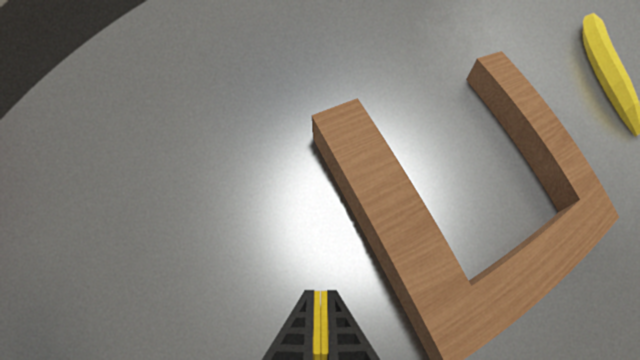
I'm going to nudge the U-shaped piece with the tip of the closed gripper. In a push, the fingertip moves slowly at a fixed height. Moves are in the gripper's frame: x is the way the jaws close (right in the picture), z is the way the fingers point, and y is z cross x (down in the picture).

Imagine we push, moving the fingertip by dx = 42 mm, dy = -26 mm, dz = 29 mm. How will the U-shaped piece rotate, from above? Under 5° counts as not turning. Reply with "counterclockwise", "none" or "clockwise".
clockwise

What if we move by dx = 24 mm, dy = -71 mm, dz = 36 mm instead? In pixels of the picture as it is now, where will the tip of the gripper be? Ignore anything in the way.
(377, 102)

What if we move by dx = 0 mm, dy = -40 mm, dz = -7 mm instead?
(320, 221)

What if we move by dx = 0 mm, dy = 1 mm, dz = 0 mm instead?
(320, 297)

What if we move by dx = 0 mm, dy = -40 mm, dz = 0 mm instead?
(320, 210)

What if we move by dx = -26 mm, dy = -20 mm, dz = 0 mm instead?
(251, 256)
